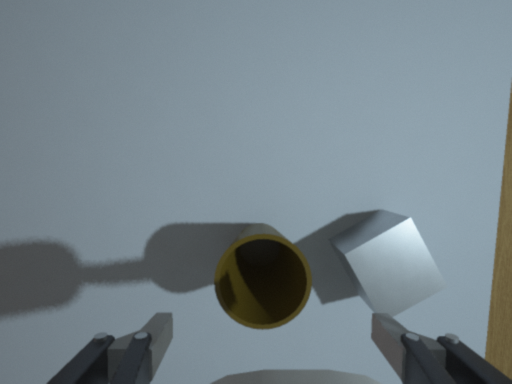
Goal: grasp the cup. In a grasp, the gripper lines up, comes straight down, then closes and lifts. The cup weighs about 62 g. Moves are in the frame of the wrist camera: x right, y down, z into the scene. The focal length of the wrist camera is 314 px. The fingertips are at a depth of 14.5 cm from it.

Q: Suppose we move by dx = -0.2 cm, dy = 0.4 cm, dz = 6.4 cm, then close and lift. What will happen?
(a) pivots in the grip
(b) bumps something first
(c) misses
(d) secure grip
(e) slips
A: c

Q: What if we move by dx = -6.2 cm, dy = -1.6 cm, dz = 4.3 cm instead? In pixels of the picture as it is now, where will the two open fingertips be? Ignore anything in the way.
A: (88, 267) and (242, 268)

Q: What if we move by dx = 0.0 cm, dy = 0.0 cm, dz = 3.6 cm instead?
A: (189, 298) and (348, 299)
